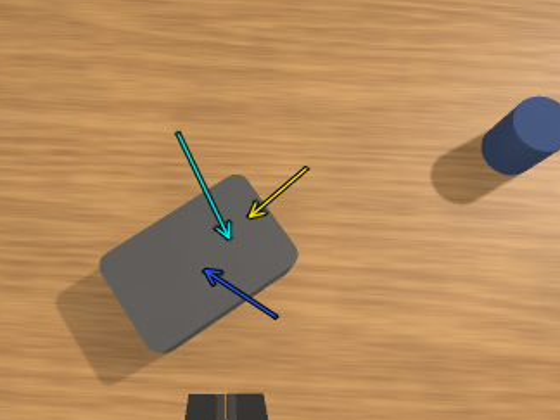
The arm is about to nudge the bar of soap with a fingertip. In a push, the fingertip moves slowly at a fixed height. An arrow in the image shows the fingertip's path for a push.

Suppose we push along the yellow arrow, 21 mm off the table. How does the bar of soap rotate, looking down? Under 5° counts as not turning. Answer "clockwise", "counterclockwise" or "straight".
straight
